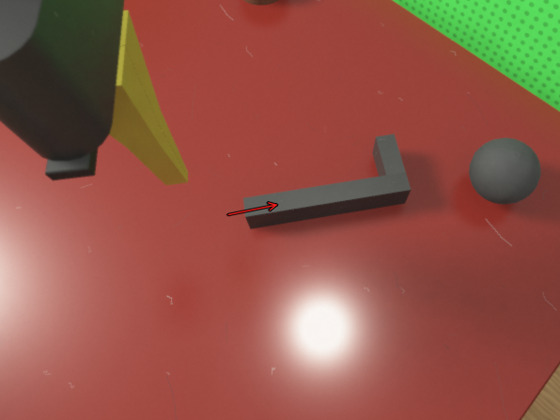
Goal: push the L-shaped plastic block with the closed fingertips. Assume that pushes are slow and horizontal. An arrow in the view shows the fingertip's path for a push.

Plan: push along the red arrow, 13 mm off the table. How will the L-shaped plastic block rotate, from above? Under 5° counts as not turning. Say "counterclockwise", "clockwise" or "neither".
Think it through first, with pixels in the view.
The push goes from (228, 214) to (276, 204).
In the view, it goes mostly right.
The center of mass is at (341, 191).
The push's line passes through the center of mass.
Pushing right, through the center of mass, slides it with almost no turn.
Answer: neither
